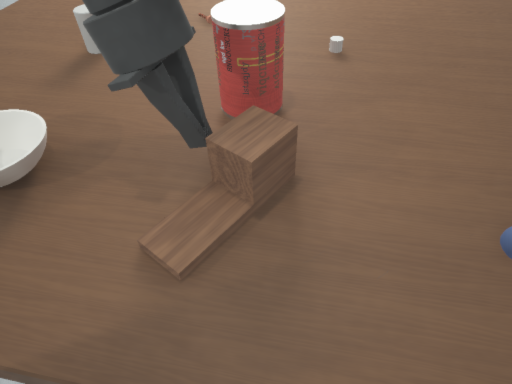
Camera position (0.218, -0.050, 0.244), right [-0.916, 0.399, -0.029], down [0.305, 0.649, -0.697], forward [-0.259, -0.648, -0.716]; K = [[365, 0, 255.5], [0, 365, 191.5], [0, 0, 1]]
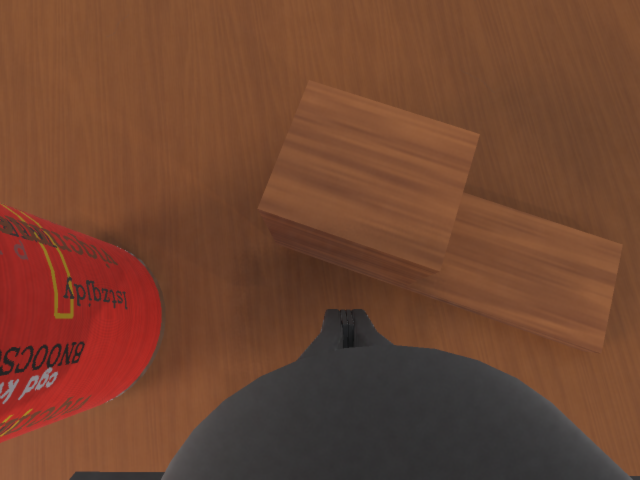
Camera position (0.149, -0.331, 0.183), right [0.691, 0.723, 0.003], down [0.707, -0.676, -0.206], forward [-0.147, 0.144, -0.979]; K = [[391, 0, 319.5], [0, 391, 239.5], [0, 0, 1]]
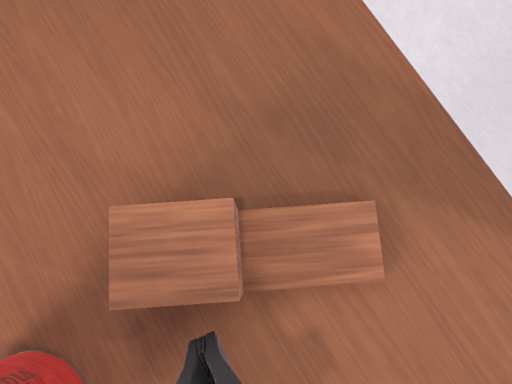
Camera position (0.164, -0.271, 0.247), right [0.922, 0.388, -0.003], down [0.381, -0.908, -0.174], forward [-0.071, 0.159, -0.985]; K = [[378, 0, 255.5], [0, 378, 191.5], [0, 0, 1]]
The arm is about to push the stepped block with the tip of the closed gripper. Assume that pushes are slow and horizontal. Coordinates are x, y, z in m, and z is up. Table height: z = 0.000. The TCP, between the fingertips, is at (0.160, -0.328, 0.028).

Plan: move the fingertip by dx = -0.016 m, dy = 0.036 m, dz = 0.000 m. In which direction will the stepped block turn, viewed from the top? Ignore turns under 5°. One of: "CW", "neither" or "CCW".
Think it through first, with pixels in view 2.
The push goes from (344, 337) to (380, 244).
In view 2, it goes mostly up.
The center of mass is at (394, 213).
The push's line passes through the center of mass.
Pushing up, through the center of mass, slides it with almost no turn.
Answer: neither

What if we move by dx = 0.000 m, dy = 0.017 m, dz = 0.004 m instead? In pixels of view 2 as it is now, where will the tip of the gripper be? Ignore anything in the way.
(377, 306)
